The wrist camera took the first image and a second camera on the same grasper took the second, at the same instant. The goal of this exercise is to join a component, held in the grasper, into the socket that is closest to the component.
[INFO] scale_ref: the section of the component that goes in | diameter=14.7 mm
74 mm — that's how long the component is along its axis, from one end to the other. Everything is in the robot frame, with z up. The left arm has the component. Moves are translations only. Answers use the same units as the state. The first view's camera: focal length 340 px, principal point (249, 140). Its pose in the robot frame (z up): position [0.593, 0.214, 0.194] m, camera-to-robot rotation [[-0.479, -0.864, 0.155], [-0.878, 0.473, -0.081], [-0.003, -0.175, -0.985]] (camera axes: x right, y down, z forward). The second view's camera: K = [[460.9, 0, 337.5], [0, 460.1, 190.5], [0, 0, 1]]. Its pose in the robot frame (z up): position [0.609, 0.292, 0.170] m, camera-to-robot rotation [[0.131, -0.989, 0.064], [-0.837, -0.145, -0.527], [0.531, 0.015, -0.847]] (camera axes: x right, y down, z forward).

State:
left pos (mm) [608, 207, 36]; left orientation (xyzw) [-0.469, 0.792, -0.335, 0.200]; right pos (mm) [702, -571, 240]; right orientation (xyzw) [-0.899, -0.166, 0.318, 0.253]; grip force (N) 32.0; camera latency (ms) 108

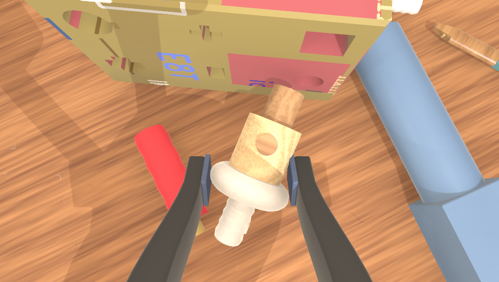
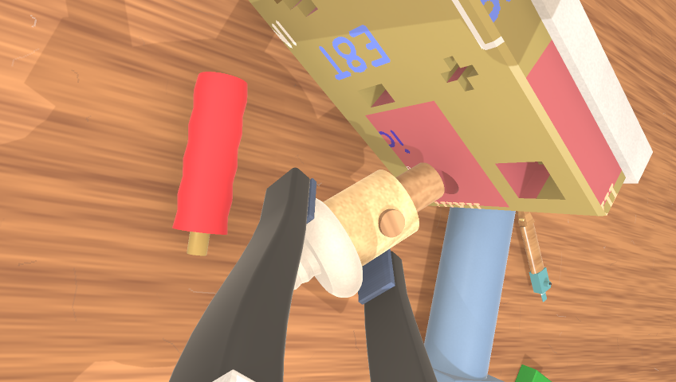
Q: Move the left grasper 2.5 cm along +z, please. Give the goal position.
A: [608, 207, 61]

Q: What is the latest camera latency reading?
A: 108 ms
